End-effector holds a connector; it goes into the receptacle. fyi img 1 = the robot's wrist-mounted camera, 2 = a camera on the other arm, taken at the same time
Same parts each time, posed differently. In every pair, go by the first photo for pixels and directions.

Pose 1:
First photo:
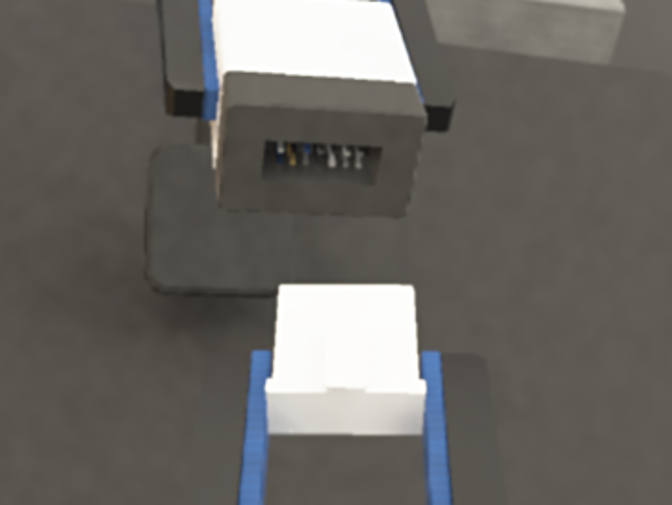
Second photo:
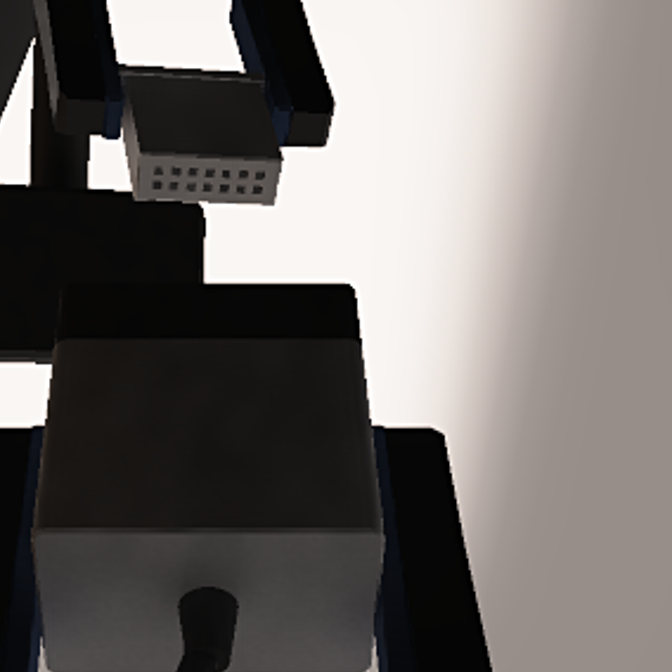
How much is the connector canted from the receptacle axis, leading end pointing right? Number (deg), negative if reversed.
+7

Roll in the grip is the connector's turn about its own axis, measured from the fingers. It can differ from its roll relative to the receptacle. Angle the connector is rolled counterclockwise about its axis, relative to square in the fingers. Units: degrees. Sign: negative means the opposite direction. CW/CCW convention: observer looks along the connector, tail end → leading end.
0

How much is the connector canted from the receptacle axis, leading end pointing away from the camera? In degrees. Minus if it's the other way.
+2

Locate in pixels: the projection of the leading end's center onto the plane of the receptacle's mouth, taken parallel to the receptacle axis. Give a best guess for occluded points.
[320, 173]

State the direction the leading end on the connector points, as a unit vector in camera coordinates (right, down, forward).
[0.00, -0.67, 0.74]

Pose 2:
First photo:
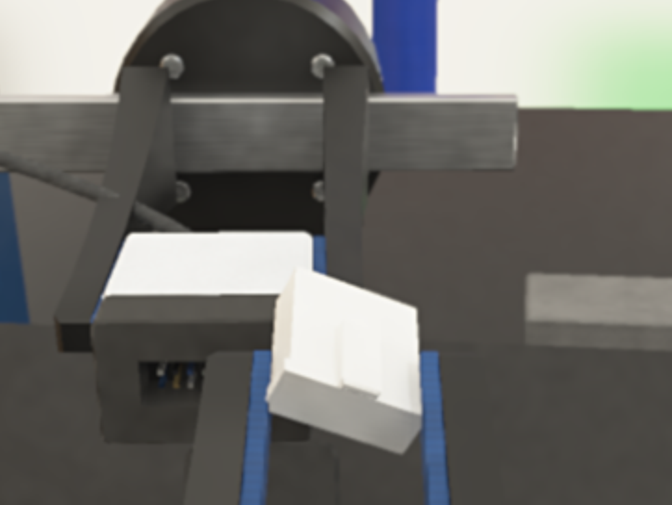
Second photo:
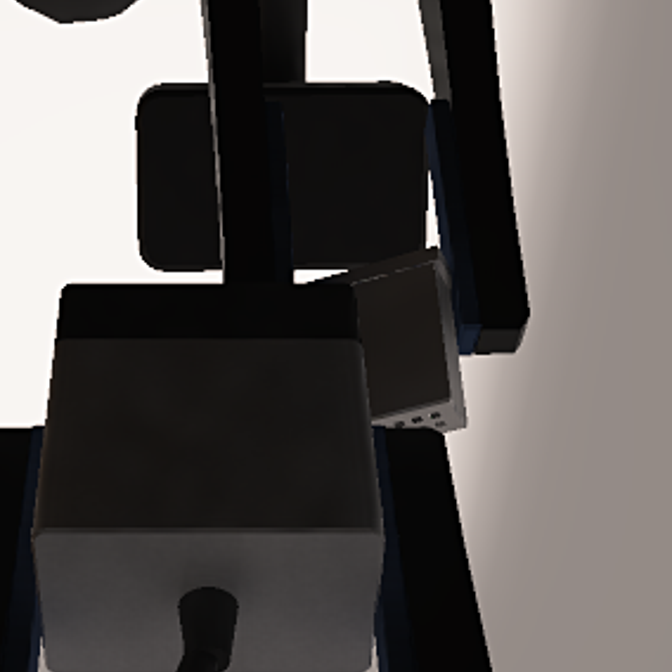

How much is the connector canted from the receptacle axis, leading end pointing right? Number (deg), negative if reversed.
0

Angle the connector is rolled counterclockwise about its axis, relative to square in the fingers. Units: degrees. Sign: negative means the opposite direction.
-24

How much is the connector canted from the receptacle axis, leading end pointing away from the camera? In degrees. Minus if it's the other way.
-17

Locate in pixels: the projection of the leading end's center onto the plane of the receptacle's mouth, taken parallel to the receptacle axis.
[345, 299]

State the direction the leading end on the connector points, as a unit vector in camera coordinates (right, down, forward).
[0.00, -0.67, 0.74]

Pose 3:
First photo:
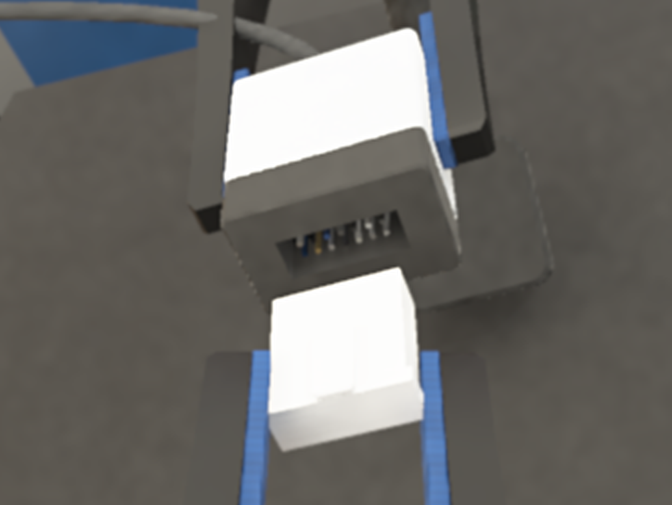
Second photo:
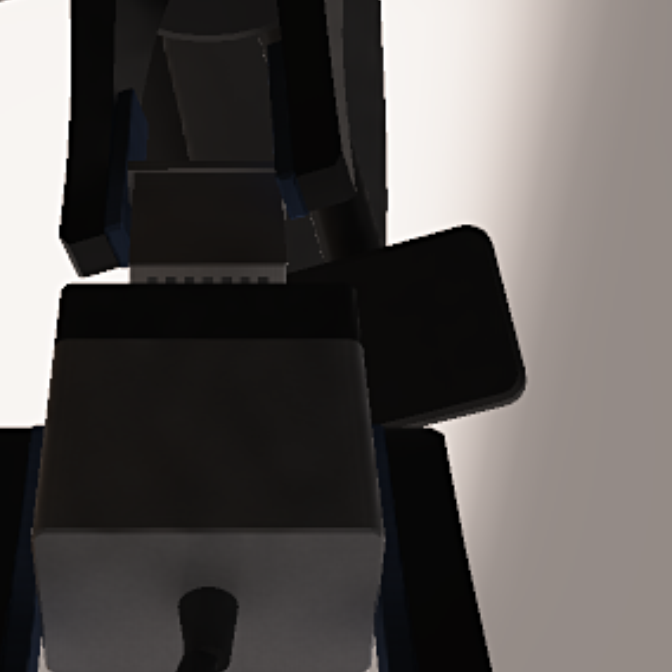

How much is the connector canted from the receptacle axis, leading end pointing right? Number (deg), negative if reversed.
0

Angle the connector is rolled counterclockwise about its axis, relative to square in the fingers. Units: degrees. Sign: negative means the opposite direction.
+19

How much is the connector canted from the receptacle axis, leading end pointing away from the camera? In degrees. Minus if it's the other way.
0

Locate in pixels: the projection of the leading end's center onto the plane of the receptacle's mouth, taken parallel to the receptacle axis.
[342, 245]

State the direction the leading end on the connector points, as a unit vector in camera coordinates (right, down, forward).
[-0.01, -0.71, 0.70]
